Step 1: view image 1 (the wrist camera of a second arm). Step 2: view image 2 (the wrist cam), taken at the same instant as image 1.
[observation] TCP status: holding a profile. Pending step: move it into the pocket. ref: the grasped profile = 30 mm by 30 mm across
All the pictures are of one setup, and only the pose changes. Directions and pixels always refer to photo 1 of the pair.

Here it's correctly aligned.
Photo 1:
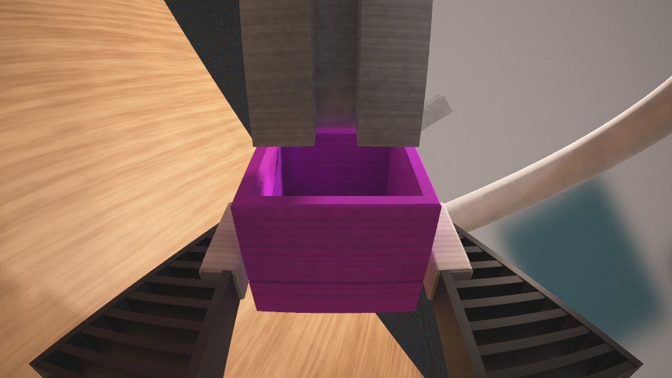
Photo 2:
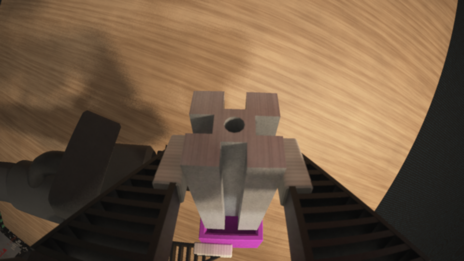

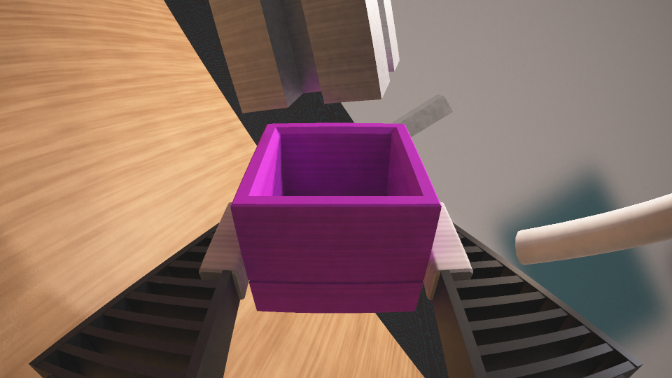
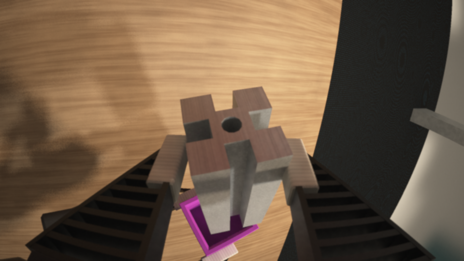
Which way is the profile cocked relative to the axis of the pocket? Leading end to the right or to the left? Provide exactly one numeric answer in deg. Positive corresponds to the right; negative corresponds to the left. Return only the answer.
11.0
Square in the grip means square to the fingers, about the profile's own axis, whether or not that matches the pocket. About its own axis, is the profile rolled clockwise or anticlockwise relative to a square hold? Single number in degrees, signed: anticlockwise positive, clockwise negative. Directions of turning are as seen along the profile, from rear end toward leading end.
15.1
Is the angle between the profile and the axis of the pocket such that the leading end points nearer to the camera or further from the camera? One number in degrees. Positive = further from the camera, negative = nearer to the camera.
0.0
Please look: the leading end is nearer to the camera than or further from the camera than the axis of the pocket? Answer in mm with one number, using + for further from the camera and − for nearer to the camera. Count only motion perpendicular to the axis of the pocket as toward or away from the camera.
8.0
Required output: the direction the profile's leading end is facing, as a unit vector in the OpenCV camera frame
[0.19, 0.82, 0.54]

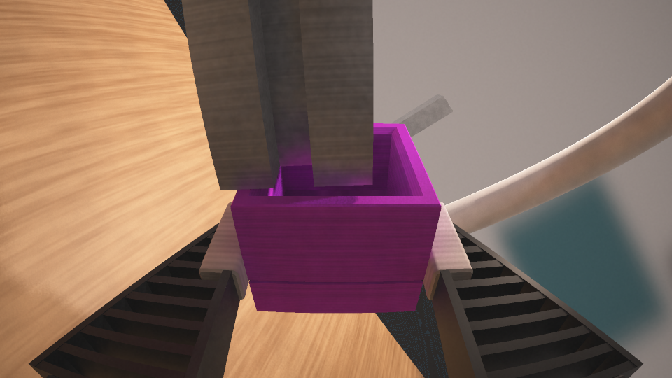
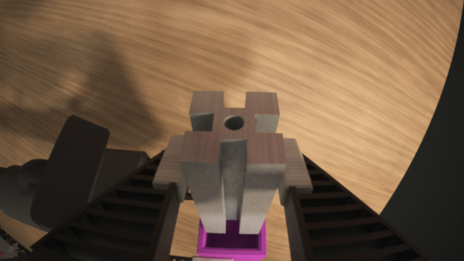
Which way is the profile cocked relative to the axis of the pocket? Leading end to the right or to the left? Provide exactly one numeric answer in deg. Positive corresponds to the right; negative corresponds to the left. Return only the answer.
2.5
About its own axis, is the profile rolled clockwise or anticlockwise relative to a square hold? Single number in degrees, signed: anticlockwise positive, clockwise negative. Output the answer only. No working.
0.0
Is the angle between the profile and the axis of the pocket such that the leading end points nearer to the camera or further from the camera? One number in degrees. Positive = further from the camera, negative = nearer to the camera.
0.5
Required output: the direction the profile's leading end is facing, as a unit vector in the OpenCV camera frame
[0.04, 0.83, 0.56]

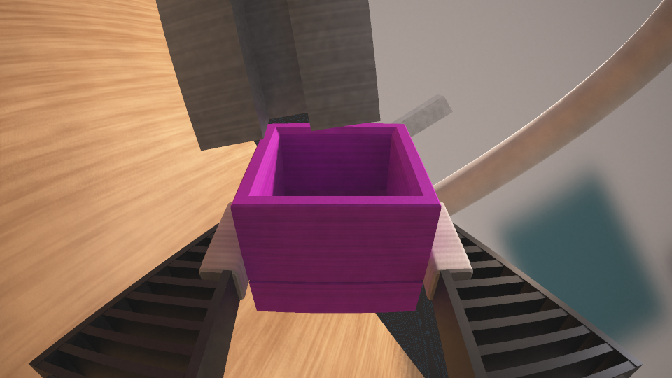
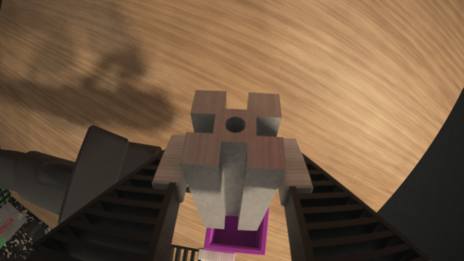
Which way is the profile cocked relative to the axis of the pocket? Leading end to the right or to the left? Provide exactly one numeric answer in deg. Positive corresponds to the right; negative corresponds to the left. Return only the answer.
7.9
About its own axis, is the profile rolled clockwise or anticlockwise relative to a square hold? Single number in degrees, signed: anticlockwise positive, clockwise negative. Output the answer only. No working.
-1.7
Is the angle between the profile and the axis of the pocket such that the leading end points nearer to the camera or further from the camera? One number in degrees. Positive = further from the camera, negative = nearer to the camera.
1.0
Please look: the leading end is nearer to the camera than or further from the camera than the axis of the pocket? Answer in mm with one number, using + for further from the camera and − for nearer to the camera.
-4.4
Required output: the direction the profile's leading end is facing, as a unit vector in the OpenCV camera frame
[0.14, 0.81, 0.57]
